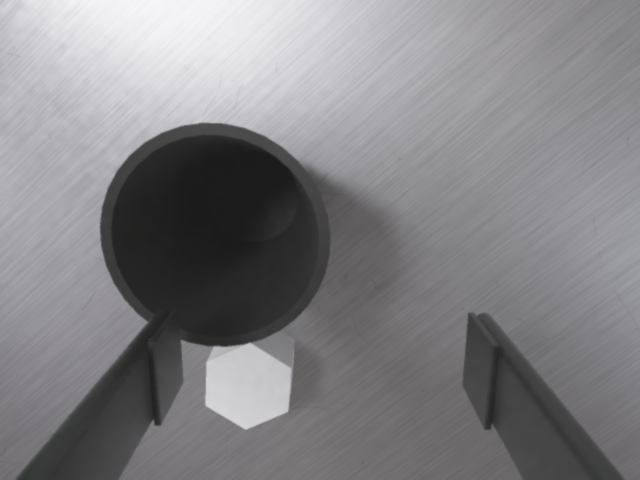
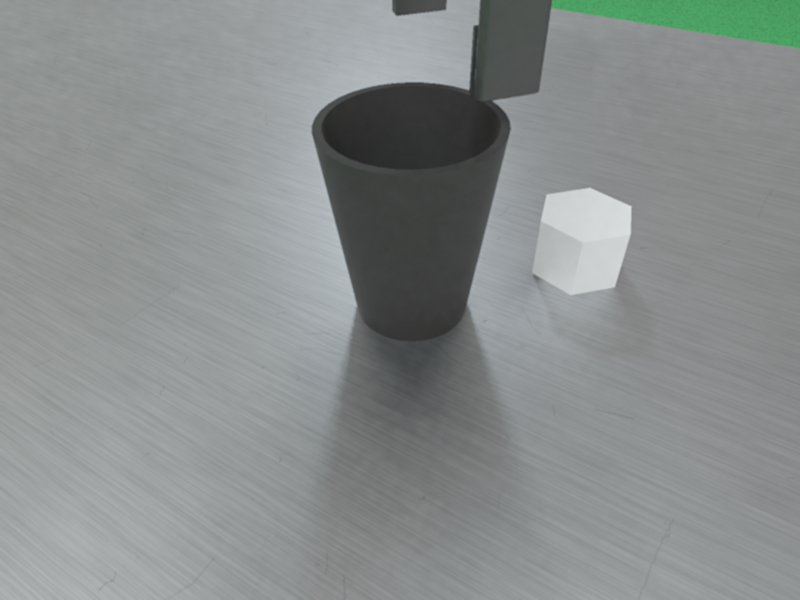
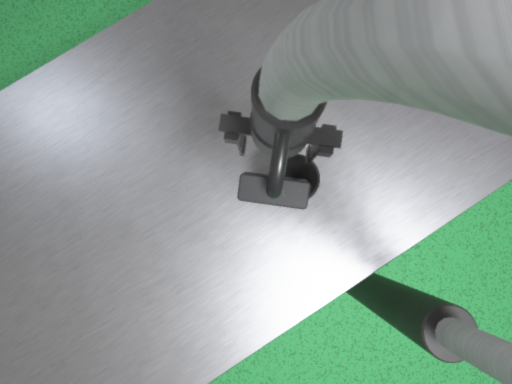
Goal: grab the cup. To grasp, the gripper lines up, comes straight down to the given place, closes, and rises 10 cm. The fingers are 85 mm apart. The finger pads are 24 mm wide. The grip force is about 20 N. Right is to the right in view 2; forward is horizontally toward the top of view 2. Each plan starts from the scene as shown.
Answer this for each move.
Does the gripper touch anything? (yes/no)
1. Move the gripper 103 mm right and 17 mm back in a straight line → no
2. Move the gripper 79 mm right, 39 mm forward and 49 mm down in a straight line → no
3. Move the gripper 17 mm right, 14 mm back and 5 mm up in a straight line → no
